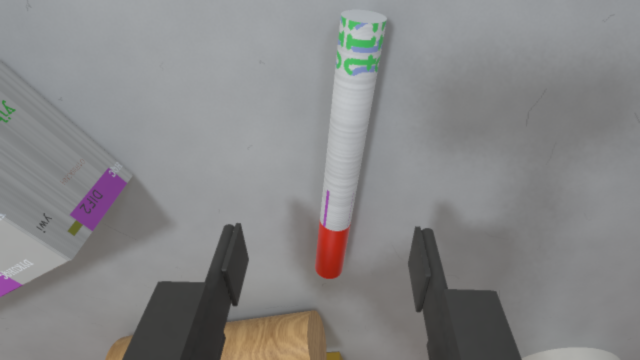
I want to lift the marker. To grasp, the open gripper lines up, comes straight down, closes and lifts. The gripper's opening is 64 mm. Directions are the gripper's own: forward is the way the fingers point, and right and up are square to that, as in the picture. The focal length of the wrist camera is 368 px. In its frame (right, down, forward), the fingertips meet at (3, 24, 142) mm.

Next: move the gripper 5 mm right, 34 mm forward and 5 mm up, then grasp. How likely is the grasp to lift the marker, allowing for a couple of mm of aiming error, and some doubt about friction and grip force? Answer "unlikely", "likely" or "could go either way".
unlikely
